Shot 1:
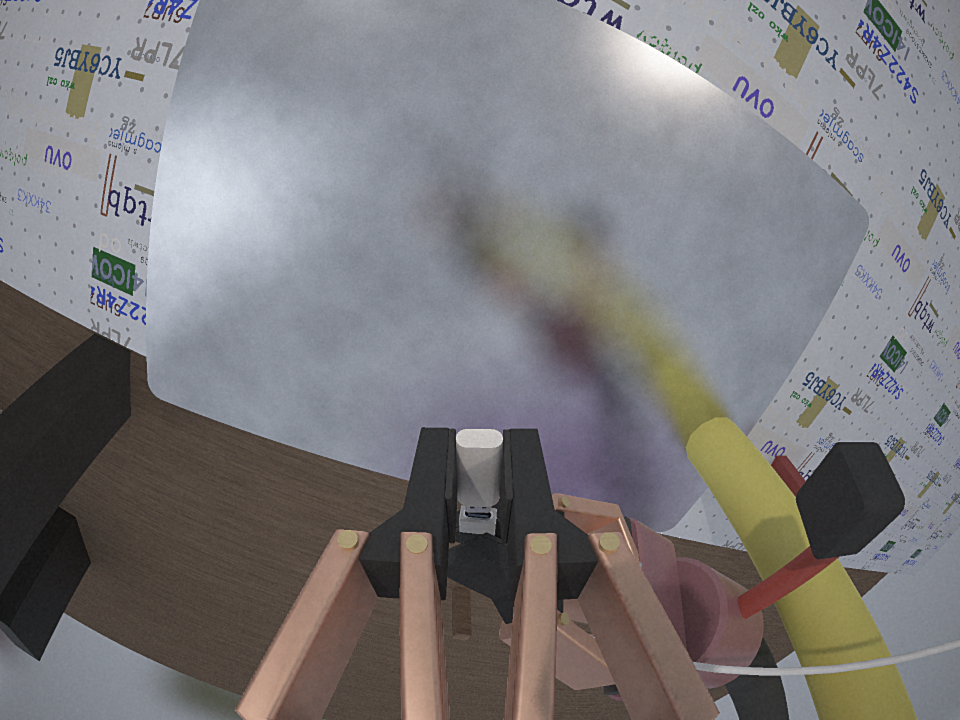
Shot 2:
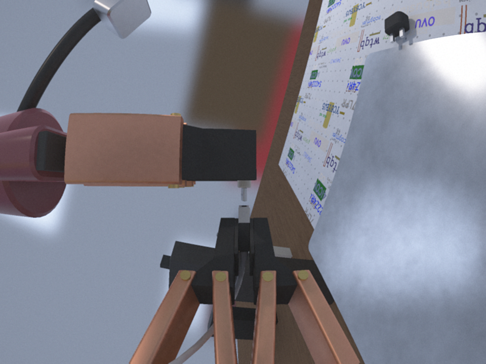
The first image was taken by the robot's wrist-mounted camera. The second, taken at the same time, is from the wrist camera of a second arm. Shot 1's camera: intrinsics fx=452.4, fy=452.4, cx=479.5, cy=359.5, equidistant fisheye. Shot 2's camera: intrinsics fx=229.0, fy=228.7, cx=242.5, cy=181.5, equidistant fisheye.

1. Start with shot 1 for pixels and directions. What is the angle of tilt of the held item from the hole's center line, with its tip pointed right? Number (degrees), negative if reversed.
0.0
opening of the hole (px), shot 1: [478, 514]
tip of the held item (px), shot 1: [478, 509]
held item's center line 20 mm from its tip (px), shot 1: [478, 473]
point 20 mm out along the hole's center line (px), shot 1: [478, 479]
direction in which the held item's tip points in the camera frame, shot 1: [-0.01, 0.77, 0.64]
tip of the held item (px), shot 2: [244, 200]
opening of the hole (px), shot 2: [244, 206]
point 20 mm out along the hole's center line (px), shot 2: [244, 168]
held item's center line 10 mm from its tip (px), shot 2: [244, 182]
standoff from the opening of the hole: 2.8 mm
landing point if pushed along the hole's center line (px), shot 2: [244, 206]
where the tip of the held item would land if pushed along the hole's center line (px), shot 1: [478, 514]
